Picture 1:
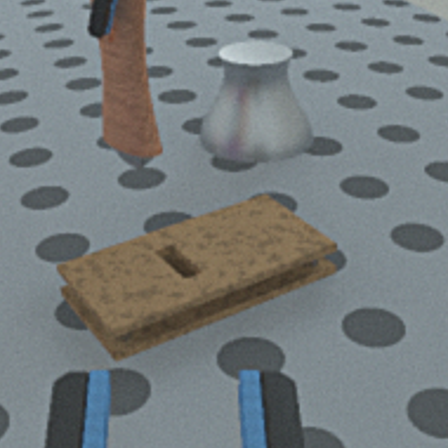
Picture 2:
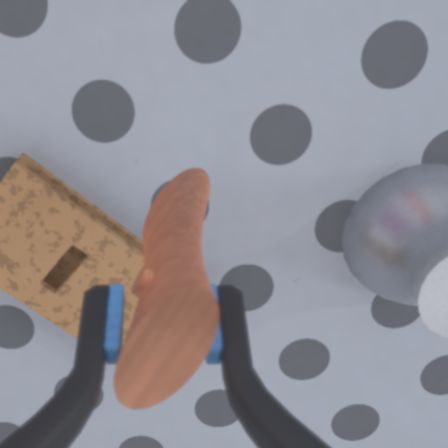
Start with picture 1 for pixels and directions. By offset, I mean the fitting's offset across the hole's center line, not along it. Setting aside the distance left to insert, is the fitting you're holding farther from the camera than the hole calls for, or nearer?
Farther
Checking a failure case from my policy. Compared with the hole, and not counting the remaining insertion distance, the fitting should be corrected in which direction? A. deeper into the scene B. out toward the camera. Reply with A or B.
B
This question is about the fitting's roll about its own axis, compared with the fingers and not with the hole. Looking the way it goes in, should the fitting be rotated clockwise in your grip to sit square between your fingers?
No
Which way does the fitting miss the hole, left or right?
left
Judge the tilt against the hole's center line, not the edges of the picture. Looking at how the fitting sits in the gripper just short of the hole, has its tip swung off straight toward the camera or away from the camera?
Its tip has swung 3° away from the camera.
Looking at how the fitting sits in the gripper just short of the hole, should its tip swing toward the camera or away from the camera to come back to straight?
Its tip should swing 3° toward the camera.
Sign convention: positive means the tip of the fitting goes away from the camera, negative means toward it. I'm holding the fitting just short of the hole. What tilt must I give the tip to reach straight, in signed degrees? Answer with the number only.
-3
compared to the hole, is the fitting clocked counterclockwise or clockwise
counterclockwise
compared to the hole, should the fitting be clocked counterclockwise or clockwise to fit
clockwise
